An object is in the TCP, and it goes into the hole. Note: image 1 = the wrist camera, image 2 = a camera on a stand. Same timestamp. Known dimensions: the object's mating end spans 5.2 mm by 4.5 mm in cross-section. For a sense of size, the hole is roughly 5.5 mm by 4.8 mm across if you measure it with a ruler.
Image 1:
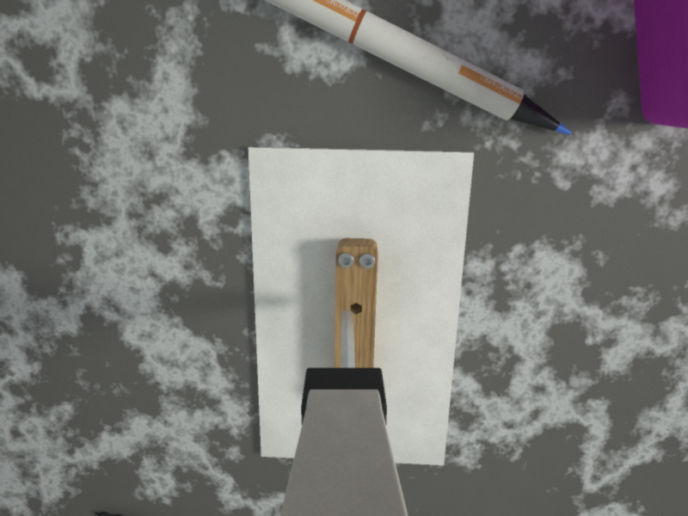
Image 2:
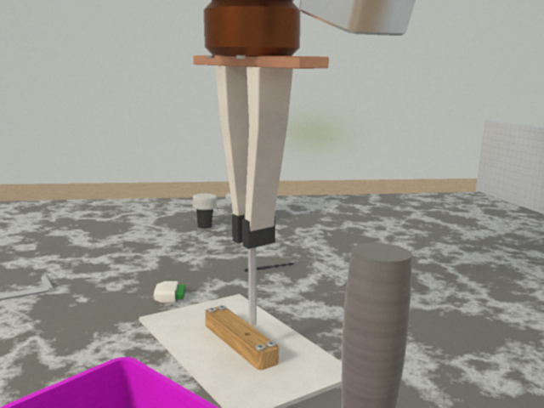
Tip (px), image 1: [347, 314]
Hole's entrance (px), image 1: [356, 308]
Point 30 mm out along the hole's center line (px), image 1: [353, 343]
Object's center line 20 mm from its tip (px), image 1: [347, 337]
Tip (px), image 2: [252, 324]
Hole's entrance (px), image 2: [248, 334]
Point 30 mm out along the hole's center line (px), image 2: [249, 292]
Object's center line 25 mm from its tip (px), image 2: [252, 290]
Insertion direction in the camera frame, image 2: [-0.03, 0.97, 0.23]
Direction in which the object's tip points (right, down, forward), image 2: [-0.01, 0.96, 0.28]
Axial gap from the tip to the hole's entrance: 6.6 mm
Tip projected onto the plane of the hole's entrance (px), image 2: [252, 333]
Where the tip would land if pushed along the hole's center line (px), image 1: [347, 308]

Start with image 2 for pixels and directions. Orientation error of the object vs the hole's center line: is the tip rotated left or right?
Right

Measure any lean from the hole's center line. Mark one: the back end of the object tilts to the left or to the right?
left

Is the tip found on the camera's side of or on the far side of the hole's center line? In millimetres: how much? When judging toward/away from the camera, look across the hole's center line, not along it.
1.7 mm to the far side

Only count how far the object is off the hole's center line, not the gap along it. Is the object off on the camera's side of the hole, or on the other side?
the other side

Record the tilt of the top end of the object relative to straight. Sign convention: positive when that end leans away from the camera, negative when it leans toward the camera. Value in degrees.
-2°

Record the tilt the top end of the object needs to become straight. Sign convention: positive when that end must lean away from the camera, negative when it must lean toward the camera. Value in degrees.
2°
